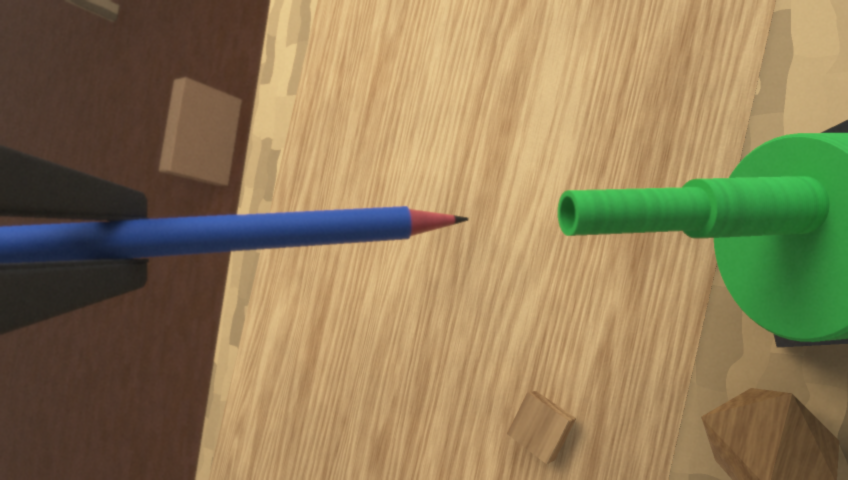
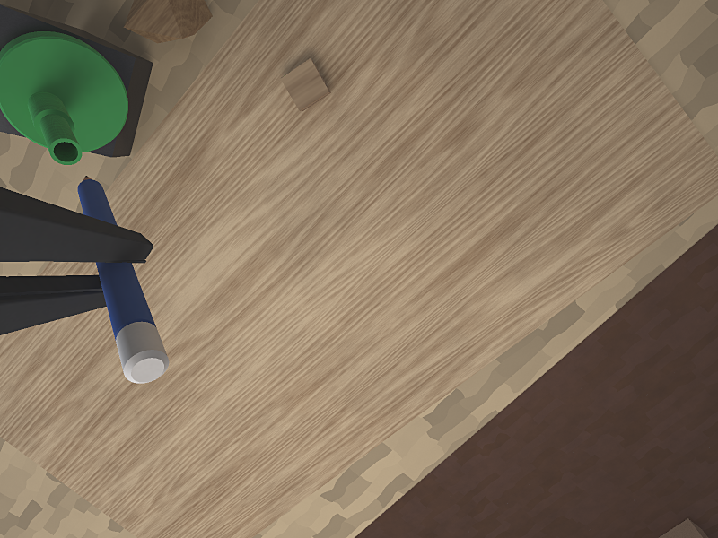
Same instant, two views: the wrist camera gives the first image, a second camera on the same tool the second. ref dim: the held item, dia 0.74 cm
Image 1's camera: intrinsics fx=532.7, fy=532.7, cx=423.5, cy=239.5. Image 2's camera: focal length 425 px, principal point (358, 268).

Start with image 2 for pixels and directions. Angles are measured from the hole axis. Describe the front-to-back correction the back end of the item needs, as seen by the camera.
Leaning away from the camera

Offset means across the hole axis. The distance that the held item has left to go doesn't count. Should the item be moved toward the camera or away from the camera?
toward the camera

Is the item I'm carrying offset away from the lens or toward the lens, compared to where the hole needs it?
It's offset away from the lens.

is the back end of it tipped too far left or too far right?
left

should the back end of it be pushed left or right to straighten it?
right

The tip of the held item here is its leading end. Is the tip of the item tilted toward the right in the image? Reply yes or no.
yes

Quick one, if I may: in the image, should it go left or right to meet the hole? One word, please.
left

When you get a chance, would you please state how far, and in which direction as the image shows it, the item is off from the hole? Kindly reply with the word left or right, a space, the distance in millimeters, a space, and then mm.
right 2.7 mm

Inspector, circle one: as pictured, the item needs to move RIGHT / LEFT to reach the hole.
Left
